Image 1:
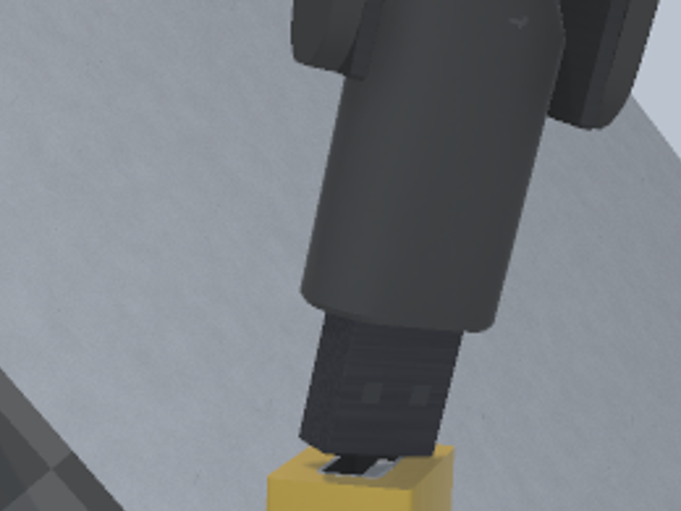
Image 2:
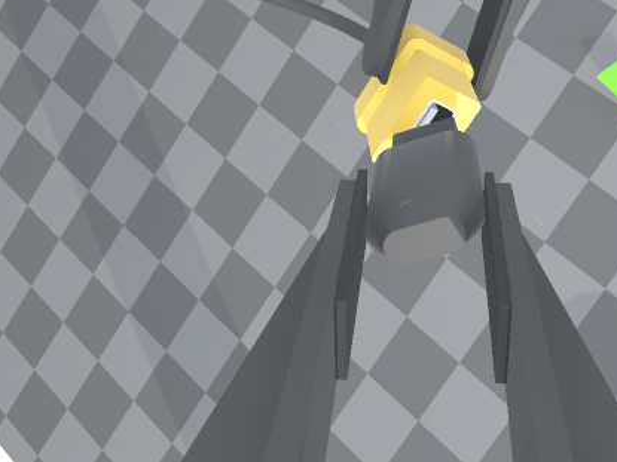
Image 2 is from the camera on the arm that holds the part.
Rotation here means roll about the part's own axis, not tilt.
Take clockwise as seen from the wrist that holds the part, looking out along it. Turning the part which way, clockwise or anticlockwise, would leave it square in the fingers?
clockwise

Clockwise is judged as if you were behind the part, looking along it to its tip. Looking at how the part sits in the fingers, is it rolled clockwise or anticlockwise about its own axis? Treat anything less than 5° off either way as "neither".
anticlockwise

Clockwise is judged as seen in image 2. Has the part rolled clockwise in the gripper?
no

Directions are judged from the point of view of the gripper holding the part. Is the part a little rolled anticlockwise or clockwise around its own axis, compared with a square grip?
anticlockwise
